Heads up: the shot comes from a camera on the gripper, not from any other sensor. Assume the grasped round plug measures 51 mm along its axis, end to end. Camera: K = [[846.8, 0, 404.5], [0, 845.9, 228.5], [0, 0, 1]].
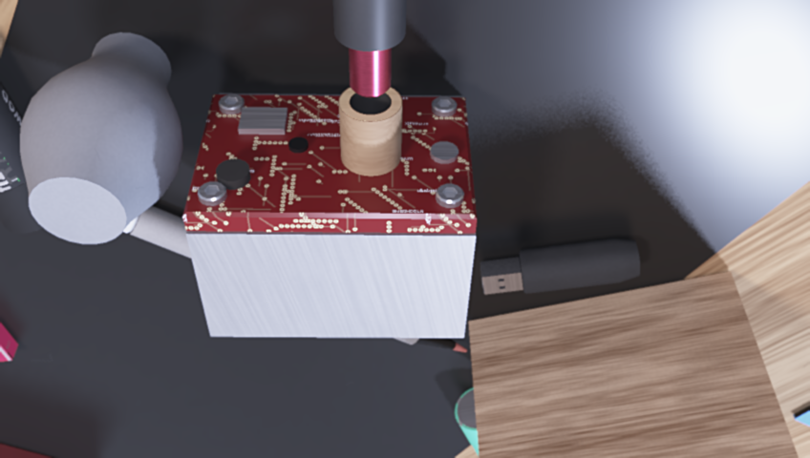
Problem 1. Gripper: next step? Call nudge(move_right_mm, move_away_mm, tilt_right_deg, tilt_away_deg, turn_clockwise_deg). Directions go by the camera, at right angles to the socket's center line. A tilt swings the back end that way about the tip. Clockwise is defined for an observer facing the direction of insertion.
nudge(0.0, 0.0, 0, 0, 0)
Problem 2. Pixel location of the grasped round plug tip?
(370, 88)
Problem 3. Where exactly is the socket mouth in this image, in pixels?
(370, 101)
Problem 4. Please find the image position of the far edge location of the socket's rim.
(370, 89)
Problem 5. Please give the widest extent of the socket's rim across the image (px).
42 px
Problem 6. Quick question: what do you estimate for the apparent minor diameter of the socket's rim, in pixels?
26 px
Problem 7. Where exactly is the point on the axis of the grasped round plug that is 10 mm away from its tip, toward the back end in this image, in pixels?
(370, 48)
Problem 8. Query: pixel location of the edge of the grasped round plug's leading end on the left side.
(356, 88)
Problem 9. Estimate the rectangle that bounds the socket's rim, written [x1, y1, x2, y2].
[349, 89, 391, 115]
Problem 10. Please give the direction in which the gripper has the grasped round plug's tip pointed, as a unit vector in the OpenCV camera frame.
[-0.02, 0.69, 0.72]
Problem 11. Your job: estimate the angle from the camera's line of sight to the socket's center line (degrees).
52.5°
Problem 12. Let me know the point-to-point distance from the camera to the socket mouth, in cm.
18.1 cm
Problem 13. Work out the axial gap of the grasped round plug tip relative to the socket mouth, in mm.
3.4 mm
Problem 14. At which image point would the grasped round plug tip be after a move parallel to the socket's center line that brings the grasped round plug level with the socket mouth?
(370, 101)
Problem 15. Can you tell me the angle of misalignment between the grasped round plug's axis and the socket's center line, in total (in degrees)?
0.5°
